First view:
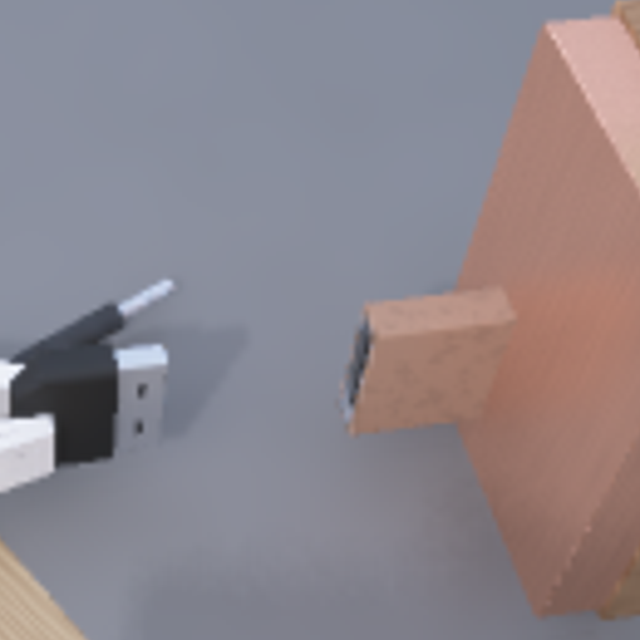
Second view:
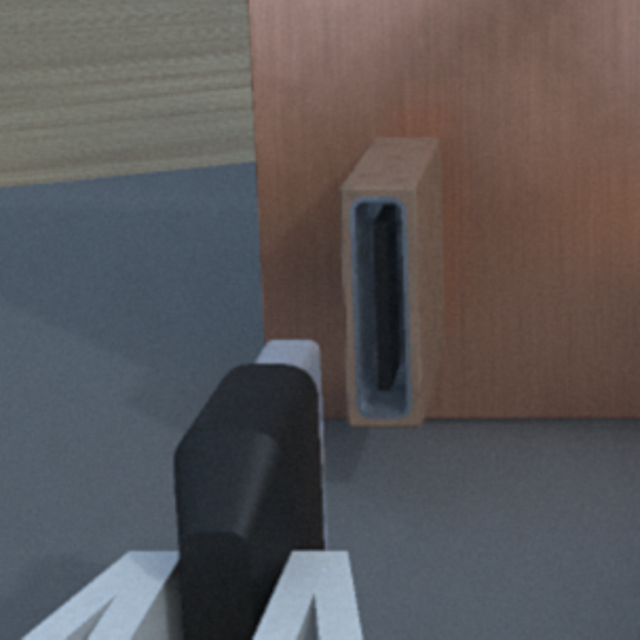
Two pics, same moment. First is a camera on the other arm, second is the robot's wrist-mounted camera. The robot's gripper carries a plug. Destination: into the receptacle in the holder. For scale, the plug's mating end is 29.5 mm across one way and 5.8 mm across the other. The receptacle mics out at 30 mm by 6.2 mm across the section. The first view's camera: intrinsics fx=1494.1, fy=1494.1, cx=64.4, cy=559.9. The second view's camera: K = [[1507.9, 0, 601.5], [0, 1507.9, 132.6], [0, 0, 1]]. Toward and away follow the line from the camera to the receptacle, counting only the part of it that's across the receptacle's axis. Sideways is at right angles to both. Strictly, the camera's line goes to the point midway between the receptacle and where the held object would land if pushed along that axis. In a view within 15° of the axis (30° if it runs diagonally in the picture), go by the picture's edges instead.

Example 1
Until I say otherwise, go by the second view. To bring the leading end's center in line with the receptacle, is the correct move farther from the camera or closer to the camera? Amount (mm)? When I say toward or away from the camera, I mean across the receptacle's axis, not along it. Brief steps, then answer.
The second view: leading end at (297, 471), receptacle at (381, 309)
The first view: leading end at (160, 396), receptacle at (356, 372)
Let g be the gap along the axis, d the offset away from the second view's camera, and s the offset to the right in the second view
s ≈ -1.1 mm
In the second view it looks 18.9 mm out along the axis: 0.35 g + 0.94 d + 0.01 s = 18.9
In the first view it looks 42.8 mm out along the axis: 0.95 g + 0.3 d - 0.08 s = 42.8
Solving: g = 43.8 mm, d = 3.8 mm
Answer: 3.8 mm closer
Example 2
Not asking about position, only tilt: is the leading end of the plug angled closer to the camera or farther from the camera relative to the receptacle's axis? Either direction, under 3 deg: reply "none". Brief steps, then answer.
If it were straight, the plug would be seen about 27° from end-on
It's seen about 27° from end-on
Its tail end leans 27 - 27 = 0°
Answer: none
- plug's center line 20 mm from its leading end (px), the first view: (72, 407)
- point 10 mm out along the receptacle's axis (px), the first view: (312, 377)
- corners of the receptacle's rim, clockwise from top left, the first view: (364, 315), (372, 336), (348, 425), (340, 404)
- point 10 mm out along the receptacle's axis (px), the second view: (369, 335)
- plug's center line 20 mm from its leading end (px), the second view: (255, 563)
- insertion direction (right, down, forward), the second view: [0.00, -0.21, 0.98]
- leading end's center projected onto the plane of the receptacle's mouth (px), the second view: (362, 331)
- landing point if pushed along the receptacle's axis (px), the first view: (350, 372)
